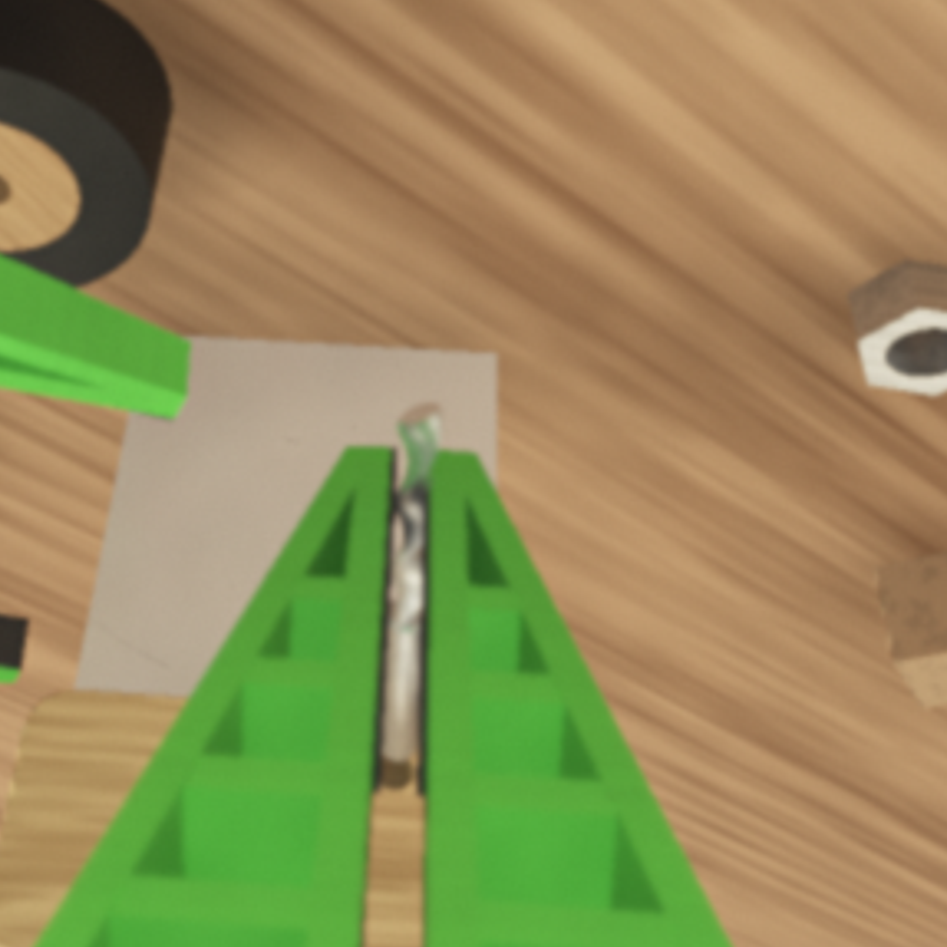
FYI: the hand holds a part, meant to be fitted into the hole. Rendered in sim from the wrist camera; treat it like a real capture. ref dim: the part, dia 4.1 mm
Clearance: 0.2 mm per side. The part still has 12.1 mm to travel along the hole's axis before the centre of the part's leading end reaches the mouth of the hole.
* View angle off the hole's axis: 23°
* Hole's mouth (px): (394, 771)

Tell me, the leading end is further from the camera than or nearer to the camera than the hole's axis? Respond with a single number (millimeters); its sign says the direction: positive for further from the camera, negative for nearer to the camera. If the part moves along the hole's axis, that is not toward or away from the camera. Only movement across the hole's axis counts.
-2.4

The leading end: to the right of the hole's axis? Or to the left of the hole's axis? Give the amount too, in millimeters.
0.2 mm right
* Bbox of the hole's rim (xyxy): [375, 752, 413, 790]
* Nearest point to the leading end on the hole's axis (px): (397, 723)
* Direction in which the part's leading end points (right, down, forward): [-0.01, 0.80, 0.60]
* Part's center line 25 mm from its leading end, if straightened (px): (405, 631)

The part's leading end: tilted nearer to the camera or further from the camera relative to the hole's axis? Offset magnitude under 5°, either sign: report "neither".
Nearer
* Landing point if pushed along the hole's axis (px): (394, 792)
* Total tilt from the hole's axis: 6°
